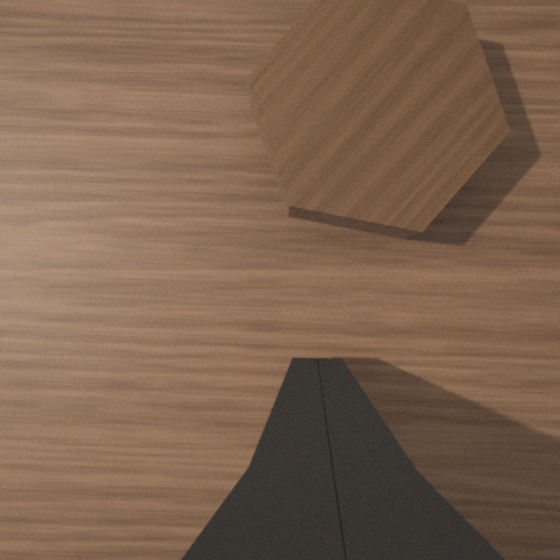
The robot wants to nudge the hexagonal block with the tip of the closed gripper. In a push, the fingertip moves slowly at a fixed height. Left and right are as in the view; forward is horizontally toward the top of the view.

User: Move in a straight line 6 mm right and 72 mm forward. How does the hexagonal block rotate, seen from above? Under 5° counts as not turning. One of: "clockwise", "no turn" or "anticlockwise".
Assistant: clockwise

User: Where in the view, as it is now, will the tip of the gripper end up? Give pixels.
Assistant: (337, 94)

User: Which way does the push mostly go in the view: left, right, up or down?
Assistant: up

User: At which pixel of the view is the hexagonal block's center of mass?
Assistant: (370, 117)

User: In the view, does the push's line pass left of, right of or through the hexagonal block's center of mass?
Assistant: Left of it

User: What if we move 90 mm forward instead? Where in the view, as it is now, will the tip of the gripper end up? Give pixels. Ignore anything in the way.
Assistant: (315, 27)
